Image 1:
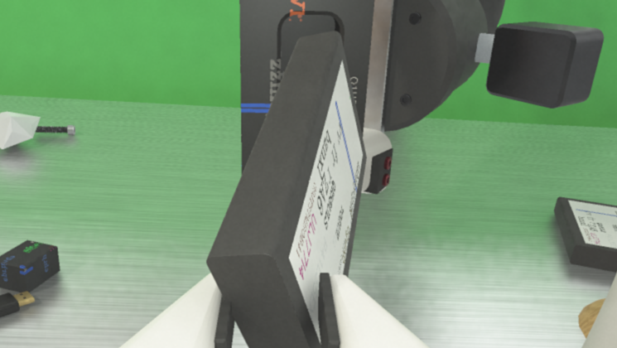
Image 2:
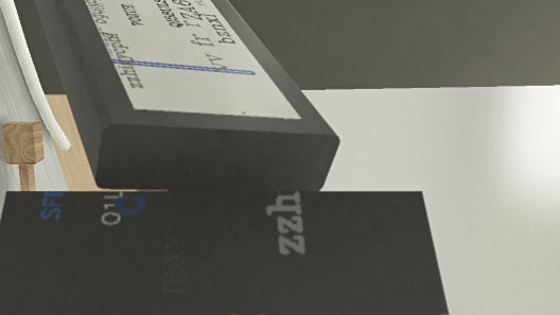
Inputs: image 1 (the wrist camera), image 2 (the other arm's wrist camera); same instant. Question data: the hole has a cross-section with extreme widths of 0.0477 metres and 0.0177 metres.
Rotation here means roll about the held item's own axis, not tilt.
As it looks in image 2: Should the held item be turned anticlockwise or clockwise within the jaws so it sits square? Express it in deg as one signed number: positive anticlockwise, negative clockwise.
+17
